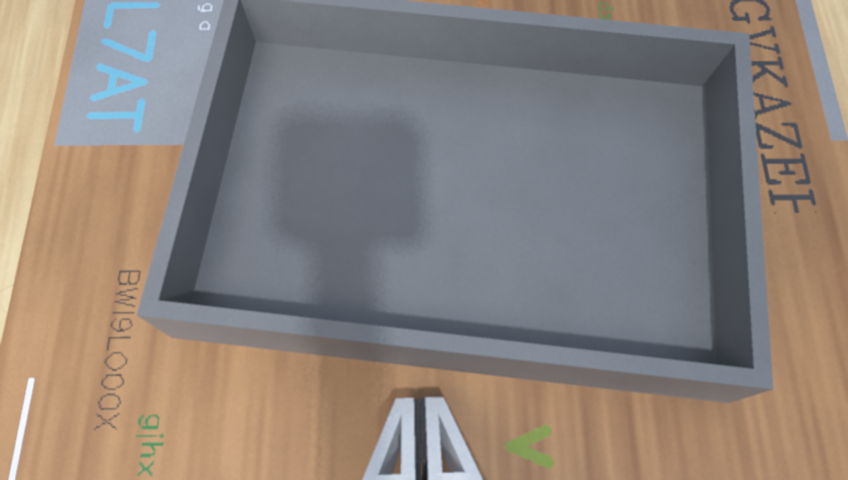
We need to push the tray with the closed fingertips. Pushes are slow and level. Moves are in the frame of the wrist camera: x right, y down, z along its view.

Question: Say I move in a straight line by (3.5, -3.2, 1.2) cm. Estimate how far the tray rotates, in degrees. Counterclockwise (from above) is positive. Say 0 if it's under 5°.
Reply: 22

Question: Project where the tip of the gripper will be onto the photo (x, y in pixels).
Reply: (556, 273)

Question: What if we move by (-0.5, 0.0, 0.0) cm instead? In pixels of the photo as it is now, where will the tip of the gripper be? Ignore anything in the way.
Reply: (398, 408)

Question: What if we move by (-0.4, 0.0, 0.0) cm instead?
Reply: (402, 409)
